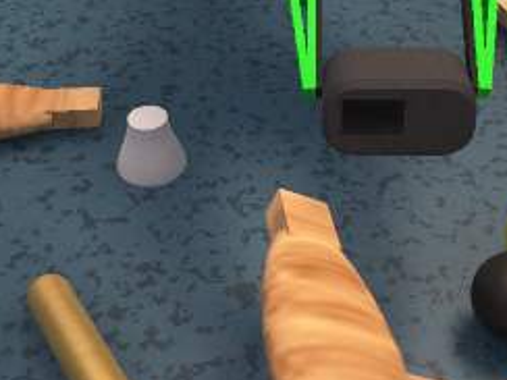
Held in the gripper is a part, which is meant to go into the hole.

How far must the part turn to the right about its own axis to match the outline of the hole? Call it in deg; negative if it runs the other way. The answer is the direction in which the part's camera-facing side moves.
-27.3
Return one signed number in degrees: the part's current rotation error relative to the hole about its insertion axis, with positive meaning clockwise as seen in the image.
27.3
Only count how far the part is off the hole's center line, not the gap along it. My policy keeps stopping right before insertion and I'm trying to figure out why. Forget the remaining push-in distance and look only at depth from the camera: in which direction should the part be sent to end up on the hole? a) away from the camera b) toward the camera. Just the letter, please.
b
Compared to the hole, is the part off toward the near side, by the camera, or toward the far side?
Toward the far side, 19.6 mm.
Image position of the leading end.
[295, 207]
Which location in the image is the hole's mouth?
[372, 118]
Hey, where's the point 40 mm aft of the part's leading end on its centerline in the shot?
[330, 337]
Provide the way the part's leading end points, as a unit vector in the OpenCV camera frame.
[-0.18, -0.44, 0.88]
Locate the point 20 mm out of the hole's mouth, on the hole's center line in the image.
[378, 168]
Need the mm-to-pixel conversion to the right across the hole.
4.6
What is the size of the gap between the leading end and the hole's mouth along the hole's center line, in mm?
4.3 mm
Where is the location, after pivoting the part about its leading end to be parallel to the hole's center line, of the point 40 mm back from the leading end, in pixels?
[289, 338]
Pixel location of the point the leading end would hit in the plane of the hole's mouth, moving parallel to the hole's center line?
[296, 196]
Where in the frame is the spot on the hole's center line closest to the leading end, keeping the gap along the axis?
[374, 128]
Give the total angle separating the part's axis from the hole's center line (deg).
10.6 degrees
